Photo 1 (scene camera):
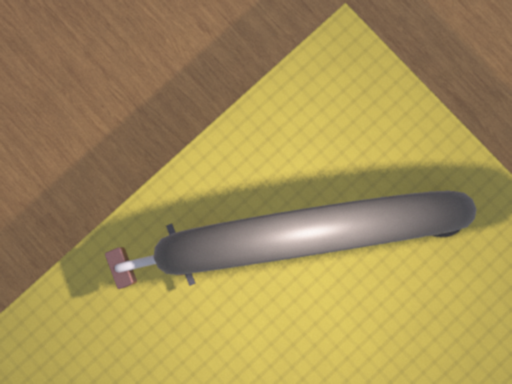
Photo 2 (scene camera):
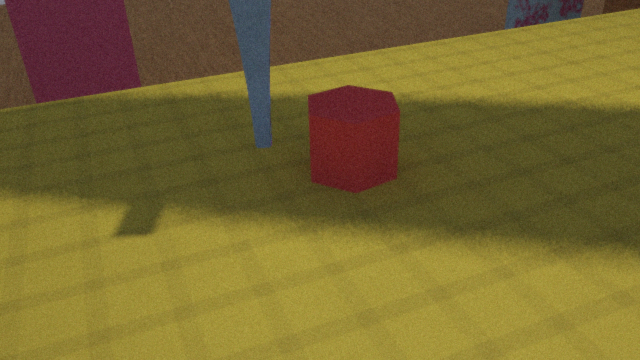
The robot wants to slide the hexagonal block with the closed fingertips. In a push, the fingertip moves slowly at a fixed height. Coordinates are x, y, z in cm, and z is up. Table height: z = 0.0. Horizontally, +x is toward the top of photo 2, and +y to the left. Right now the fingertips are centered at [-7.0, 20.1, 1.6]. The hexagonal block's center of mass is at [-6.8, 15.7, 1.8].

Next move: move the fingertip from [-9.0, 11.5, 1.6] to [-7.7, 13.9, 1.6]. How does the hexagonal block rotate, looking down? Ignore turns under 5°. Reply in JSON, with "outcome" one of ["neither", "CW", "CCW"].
{"outcome": "neither"}
